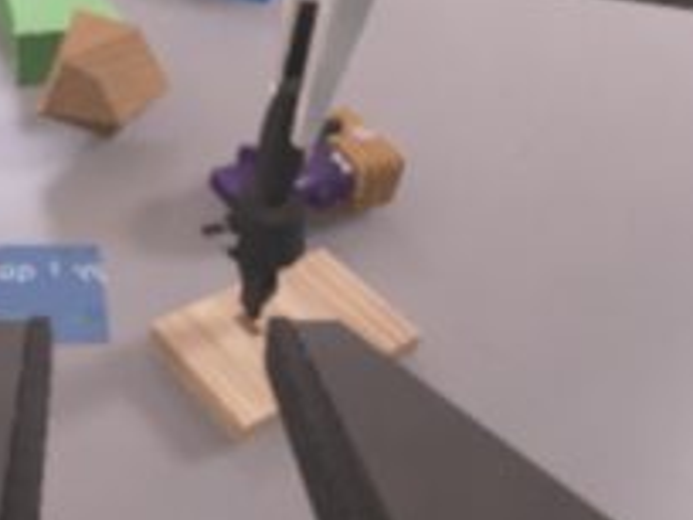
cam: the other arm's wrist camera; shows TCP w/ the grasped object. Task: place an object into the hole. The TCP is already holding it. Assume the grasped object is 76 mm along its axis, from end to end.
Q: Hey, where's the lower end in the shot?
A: (249, 310)
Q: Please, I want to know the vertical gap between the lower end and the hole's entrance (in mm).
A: 3.3 mm
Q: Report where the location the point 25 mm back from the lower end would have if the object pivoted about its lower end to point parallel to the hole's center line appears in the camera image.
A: (266, 243)
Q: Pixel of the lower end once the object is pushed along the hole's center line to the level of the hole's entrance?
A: (247, 318)
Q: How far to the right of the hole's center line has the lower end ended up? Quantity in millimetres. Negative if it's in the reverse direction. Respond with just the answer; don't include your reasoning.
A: -0.8
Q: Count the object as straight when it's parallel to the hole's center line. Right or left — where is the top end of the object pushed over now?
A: It is pushed over to the left.
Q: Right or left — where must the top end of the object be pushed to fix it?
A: It must be pushed to the right.
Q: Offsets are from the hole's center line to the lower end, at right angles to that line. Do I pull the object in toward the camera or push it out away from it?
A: Pull it in toward the camera, 2.3 mm.
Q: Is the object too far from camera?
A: Yes
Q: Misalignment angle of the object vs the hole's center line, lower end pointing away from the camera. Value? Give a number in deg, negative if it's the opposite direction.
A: +5.7
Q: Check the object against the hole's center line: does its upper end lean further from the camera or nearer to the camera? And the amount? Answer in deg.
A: nearer, 5.7°
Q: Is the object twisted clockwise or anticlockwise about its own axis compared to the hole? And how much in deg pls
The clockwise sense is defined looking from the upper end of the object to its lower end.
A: Can't tell exactly from this view: probably between 39.0° clockwise and 2.0° anticlockwise. I'd look again from closer, or from another side.
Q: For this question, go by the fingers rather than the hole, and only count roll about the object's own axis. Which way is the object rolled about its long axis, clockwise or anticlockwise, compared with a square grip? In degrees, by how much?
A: Can't tell exactly from this view: somewhere between 5.0° anticlockwise and 46.0° anticlockwise. A closer look or another angle would help.
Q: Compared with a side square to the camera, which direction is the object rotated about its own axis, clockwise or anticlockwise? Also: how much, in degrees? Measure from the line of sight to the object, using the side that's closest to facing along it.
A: Can't tell exactly from this view: probably between 21.0° anticlockwise and 61.0° anticlockwise. I'd look again from closer, or from another side.
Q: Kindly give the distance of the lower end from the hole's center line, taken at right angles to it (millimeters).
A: 2.4 mm
